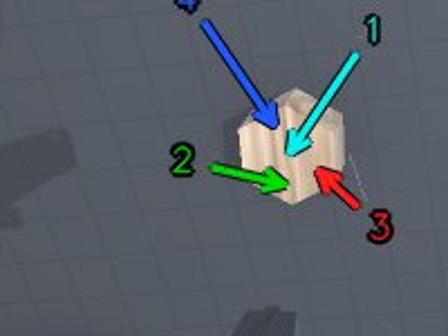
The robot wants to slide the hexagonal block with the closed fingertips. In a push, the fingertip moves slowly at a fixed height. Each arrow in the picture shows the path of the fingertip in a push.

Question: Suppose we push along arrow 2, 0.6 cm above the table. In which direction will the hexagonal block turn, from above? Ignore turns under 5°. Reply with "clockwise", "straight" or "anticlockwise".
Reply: anticlockwise
